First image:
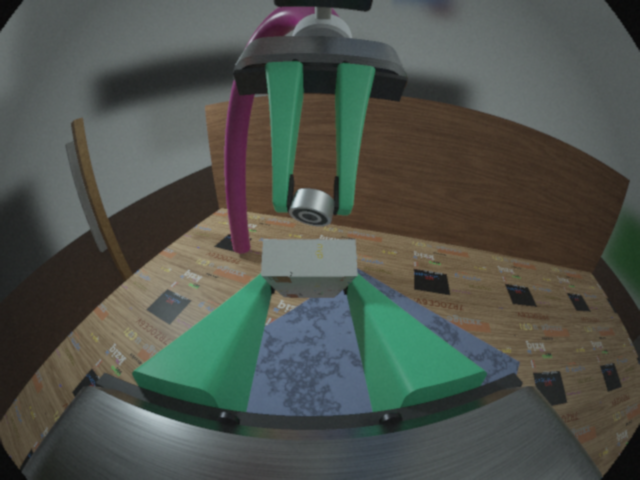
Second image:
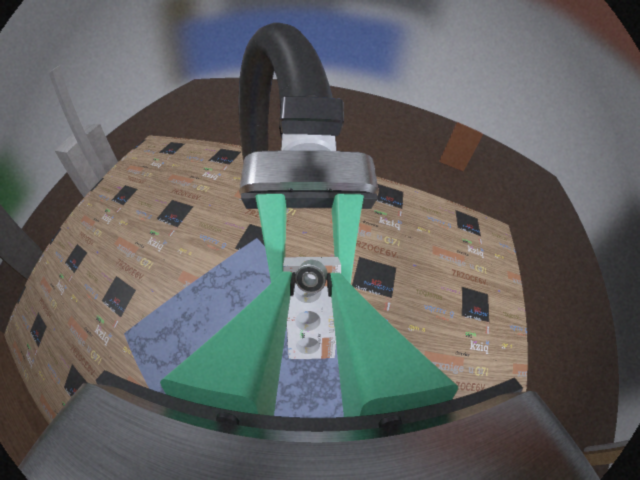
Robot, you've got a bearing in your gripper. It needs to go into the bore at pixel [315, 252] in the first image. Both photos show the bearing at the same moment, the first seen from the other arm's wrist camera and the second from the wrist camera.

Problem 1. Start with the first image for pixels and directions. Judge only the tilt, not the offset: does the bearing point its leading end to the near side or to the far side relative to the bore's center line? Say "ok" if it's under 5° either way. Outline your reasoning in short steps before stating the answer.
Leading end at [309, 217]
10 mm back along its center line: [315, 198]
If it were straight, that would be at [309, 197]
The difference has a component of 0.3 px to the near side
At about 1.08 px/mm, that's 0.3 / 1.08 = 0.3 mm
Its rear end leans asin(0.3 / 10) = 2° that way, so its leading end points to the far side
=> ok
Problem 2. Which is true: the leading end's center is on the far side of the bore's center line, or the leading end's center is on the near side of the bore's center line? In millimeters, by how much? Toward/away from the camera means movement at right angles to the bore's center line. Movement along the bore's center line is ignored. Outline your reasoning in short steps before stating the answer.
The first image: leading end at [309, 217], bore at [315, 252]
The second image: leading end at [312, 273], bore at [307, 291]
Let g be the gap along the axis, d the offset away from the first image's camera, and s the offset to the right in the first image
s ≈ -2.6 mm
In the first image it looks 15.8 mm out along the axis: 0.96 g - 0.29 d = 15.8
In the second image it looks -11.1 mm out along the axis: 0.5 g + 0.87 d - 0.05 s = -11.1
Solving: g = 10.7 mm, d = -19.1 mm
=> Near side, 19.1 mm
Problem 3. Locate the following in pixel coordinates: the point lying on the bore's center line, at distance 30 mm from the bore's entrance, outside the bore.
[315, 200]
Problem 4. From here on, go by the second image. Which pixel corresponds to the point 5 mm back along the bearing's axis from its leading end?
[311, 277]
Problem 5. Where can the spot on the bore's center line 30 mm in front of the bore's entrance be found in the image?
[309, 316]
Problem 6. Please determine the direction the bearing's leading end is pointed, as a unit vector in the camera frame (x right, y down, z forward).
[0.18, -0.25, 0.95]
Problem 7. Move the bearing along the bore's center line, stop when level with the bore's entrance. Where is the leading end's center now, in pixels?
[312, 267]
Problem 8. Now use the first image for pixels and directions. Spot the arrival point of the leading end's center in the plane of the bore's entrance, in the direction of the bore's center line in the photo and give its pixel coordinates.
[309, 239]
